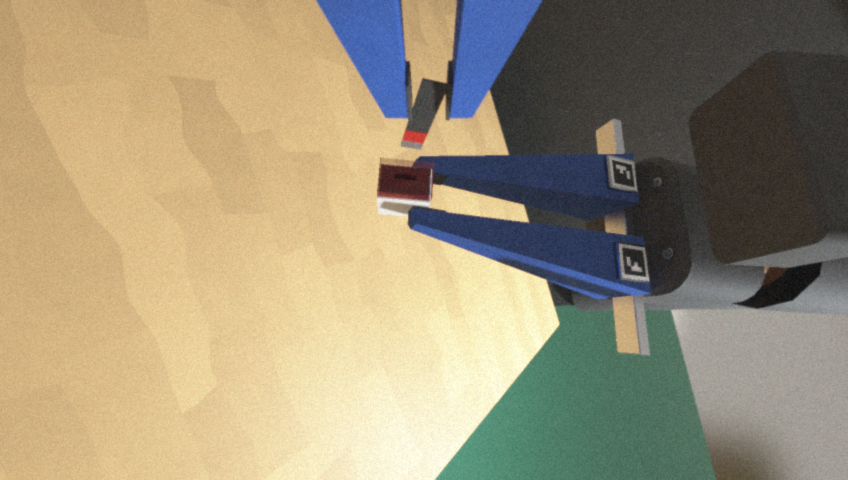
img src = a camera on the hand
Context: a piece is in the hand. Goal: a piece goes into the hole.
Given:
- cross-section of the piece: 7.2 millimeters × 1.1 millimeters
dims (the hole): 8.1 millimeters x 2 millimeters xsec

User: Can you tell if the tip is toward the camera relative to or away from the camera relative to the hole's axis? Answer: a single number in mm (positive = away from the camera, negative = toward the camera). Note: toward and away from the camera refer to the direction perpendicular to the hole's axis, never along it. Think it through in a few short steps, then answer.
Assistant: Tip at [410, 146], hole at [406, 176]
Gap along the axis ≈ 11.7 mm
Pushed straight in, it lands at [408, 163]
Its miss has a component of 13.9 px away from the camera
Scale that way ≈ 2.39 px/mm
Offset = 13.9 / 2.39 = 5.8 mm
Answer: 5.8

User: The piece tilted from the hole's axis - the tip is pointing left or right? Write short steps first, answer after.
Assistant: Tip at [410, 146]
30 mm back along its center line: [433, 88]
If it were straight, that would be at [418, 86]
The difference has a component of 14.6 px right
At about 3.79 px/mm, that's 14.6 / 3.79 = 3.9 mm
Its back end leans asin(3.9 / 30) = 7° that way, so its tip points left
Answer: left

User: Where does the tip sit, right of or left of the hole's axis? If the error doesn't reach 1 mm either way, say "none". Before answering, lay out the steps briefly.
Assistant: Tip at [410, 146], hole at [406, 176]
Gap along the axis ≈ 11.7 mm
Pushed straight in, it lands at [408, 163]
Its miss has a component of 0.6 px right
Scale that way ≈ 2.65 px/mm
Offset = 0.6 / 2.65 = 0.2 mm
Answer: none

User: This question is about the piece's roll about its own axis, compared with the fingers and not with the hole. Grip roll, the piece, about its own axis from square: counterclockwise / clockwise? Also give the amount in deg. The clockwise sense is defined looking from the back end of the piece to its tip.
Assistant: clockwise, 2 degrees
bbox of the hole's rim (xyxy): [395, 173, 417, 180]
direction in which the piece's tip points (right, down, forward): [-0.24, 0.26, 0.94]
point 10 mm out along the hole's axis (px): [407, 164]
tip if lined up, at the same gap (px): [408, 161]
